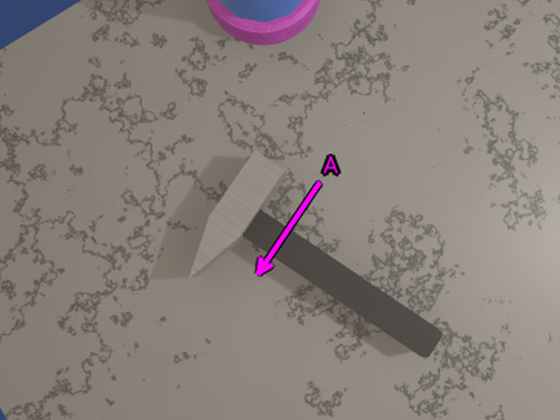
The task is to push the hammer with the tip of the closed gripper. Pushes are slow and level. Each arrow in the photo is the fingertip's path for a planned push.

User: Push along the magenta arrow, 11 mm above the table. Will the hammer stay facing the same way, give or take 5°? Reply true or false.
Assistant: false
